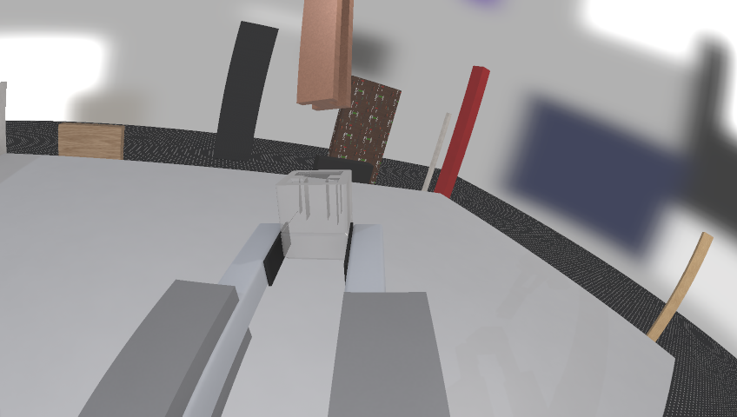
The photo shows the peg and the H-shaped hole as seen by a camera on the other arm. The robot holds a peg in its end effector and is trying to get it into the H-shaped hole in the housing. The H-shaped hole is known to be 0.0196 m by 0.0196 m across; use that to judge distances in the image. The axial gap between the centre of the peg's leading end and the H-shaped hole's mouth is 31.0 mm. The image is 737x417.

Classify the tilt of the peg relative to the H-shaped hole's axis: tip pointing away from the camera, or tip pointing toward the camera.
toward
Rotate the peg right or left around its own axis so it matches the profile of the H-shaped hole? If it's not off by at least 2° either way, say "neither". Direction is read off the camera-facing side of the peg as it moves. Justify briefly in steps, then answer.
Across its tip, its midline runs from (307, 107) to (342, 103)
Matched to the H-shaped hole, that would run from (304, 105) to (344, 104)
So it's rolled about 19° left
Answer: right
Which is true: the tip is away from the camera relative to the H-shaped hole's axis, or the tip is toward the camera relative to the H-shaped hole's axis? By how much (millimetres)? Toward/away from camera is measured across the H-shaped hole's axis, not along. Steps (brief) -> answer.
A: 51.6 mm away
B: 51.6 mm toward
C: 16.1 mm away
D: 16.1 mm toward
Tip at (324, 105), H-shaped hole at (316, 176)
Gap along the axis ≈ 31.0 mm
Pushed straight in, it lands at (326, 169)
Its miss has a component of 7.1 px away from the camera
Scale that way ≈ 0.44 px/mm
Offset = 7.1 / 0.44 = 16.1 mm
Answer: C
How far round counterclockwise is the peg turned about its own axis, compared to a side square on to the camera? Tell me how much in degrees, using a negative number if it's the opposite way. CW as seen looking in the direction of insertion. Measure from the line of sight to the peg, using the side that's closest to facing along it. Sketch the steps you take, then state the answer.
Across its tip, its midline runs from (307, 107) to (342, 103)
Square to the camera, that would run from (304, 104) to (344, 105)
So it's rolled about 29° clockwise
Answer: -29
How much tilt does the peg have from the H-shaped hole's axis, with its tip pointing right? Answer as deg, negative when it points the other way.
-3
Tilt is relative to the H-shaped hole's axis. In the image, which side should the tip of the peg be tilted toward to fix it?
Right
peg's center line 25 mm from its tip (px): (326, 56)
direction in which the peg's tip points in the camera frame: [-0.01, 0.99, 0.10]
